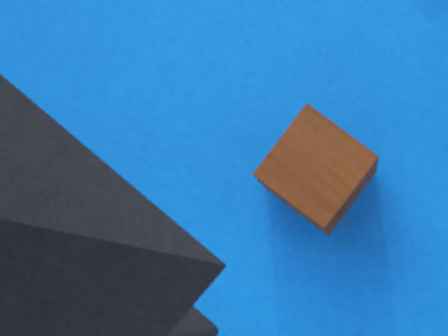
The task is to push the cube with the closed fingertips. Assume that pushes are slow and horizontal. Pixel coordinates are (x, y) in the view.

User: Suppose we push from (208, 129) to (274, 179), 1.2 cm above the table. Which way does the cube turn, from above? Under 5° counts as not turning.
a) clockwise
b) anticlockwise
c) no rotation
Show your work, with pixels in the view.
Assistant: In the view, it goes mostly right.
The center of mass is at (318, 173).
The push's line passes below the center of mass.
Pushing right, below the center of mass, turns it counterclockwise.
Answer: b
